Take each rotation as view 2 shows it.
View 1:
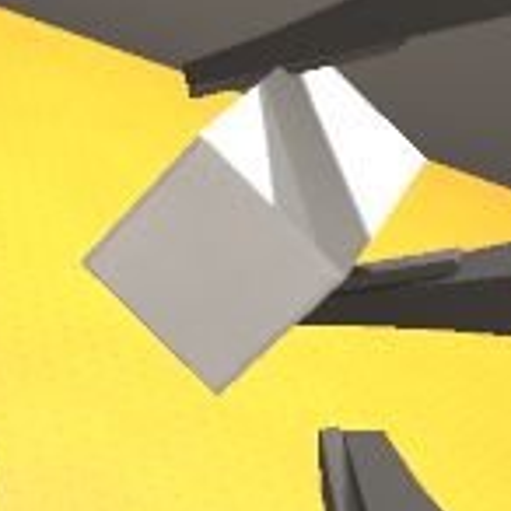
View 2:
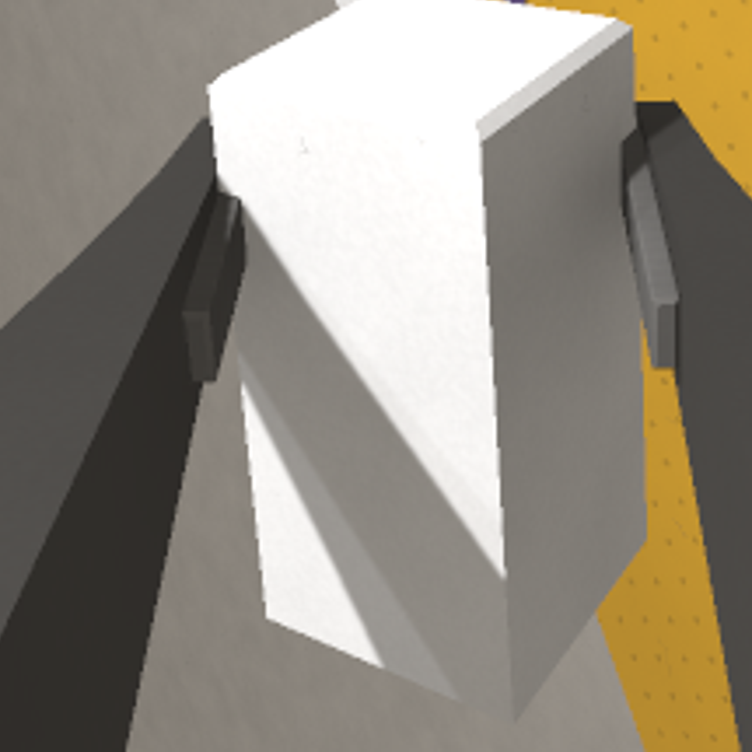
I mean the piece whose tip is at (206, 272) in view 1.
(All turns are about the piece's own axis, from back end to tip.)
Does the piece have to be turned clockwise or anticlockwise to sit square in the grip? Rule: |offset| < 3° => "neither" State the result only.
anticlockwise
